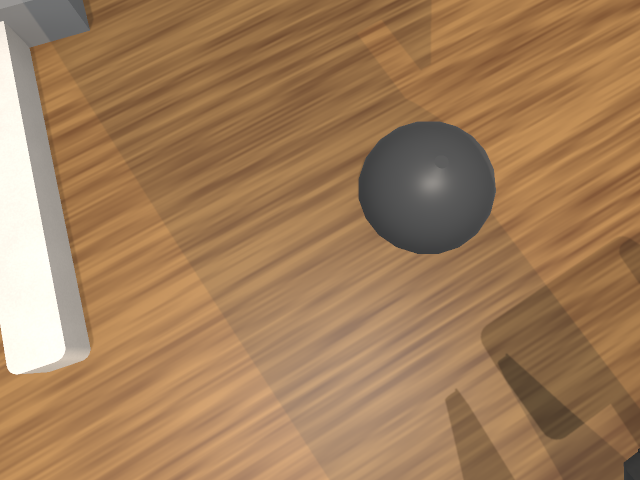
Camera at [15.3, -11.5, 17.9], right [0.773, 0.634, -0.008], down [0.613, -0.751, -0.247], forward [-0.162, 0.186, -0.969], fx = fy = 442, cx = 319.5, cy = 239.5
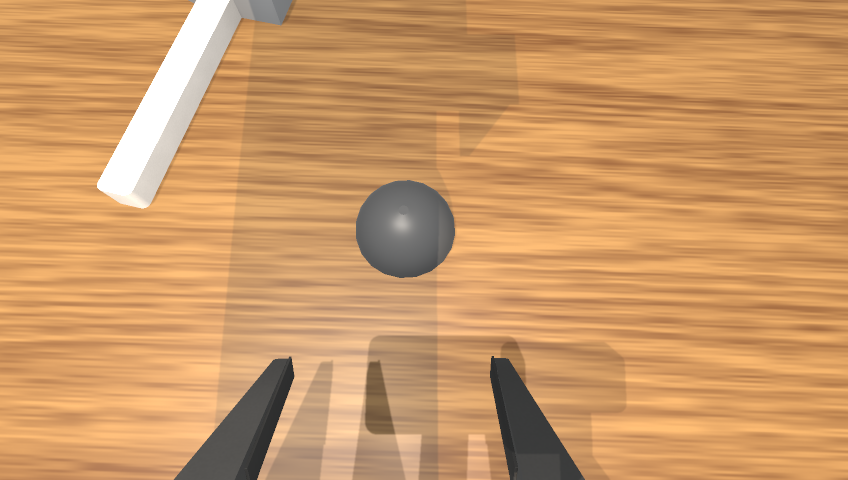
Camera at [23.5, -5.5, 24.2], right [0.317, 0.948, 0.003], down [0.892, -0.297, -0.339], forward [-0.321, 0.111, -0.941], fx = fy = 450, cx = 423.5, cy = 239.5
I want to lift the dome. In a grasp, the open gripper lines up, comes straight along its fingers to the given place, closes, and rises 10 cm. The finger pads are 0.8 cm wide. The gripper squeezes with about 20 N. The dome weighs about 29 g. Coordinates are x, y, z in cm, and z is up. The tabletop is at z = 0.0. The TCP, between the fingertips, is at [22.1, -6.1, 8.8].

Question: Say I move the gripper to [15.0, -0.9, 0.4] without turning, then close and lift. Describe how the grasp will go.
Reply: A finger hits the dome on the way in.

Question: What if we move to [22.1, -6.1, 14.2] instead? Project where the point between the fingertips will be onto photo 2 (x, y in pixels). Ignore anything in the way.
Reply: [375, 347]

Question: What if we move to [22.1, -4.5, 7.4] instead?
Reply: [437, 354]

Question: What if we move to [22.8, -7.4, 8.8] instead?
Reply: [360, 399]

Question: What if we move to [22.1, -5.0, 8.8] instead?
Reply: [425, 354]

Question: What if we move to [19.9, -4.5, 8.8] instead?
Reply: [418, 287]

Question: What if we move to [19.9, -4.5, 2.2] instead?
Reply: [419, 320]

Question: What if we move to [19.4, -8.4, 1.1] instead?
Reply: [341, 338]

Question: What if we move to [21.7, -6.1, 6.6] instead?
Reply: [392, 358]
